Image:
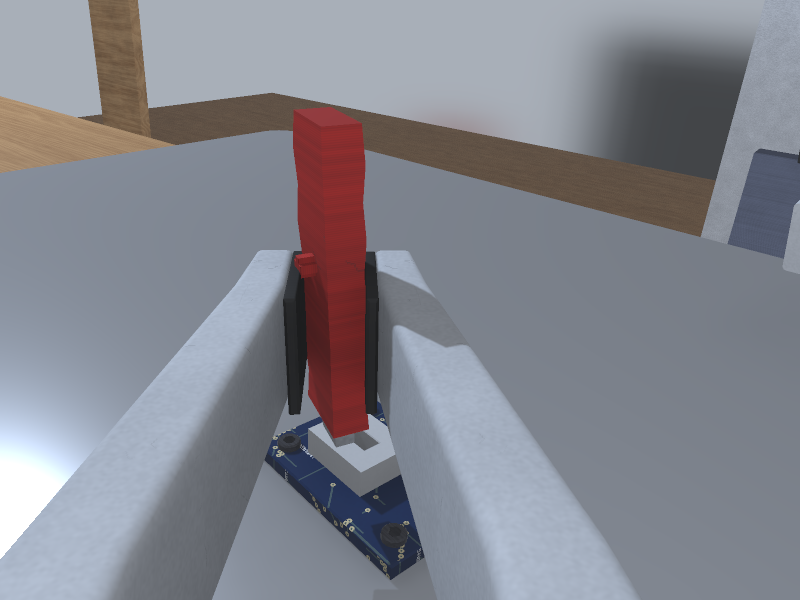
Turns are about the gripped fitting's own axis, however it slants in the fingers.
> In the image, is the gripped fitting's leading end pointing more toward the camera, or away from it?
away

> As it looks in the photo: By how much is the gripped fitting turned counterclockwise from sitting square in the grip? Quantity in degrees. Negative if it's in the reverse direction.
21.0

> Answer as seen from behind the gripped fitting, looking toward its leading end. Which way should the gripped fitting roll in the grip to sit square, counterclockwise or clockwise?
clockwise

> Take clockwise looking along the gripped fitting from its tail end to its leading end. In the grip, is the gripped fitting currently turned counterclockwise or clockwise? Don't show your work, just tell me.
counterclockwise
